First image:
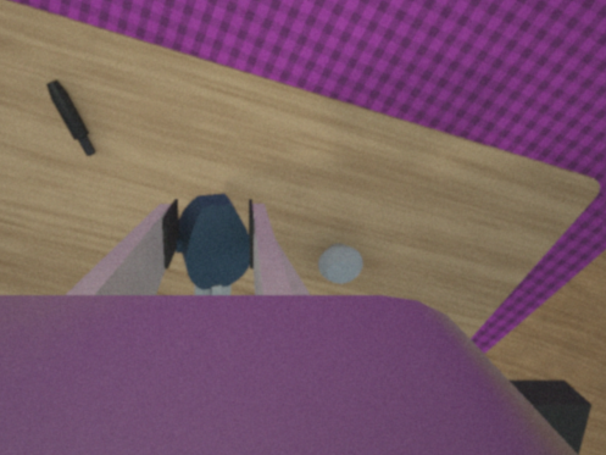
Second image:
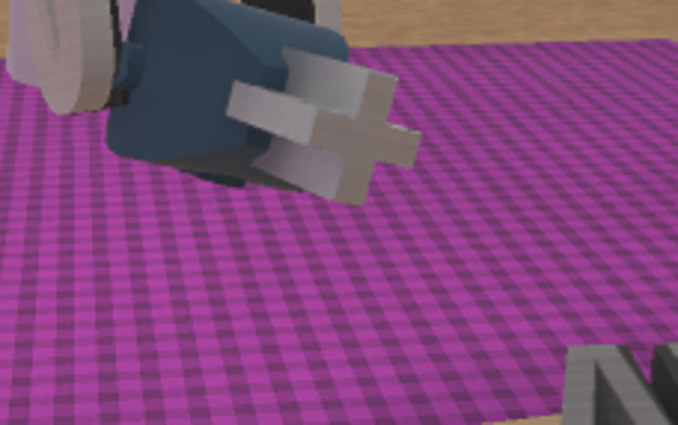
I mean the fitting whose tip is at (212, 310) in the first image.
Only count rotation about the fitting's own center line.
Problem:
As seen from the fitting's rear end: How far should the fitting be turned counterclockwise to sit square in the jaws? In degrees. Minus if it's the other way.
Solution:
-16

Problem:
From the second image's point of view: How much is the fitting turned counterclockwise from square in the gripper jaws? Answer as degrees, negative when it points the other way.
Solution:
-16

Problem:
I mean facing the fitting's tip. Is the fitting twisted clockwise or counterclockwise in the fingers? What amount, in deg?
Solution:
16° clockwise

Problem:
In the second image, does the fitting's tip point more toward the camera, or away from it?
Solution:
Toward

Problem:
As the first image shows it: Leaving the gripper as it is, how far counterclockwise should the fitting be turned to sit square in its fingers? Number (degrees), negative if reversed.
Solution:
-16
